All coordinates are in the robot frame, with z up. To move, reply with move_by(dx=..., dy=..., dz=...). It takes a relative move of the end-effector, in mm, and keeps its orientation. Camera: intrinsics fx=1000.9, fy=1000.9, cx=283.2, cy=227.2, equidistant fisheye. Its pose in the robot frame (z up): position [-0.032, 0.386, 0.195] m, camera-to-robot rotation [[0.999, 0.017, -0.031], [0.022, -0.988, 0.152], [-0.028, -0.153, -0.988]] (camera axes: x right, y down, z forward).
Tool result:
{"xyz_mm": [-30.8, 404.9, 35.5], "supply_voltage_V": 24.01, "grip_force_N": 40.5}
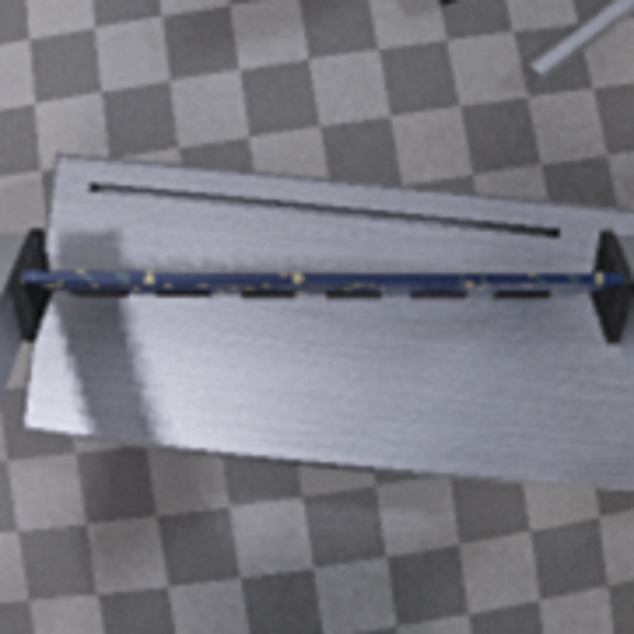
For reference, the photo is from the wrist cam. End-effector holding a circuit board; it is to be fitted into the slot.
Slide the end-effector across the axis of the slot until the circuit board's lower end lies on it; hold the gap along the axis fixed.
move_by(dx=0.3, dy=16.0, dz=0.0)
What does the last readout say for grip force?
40.5 N
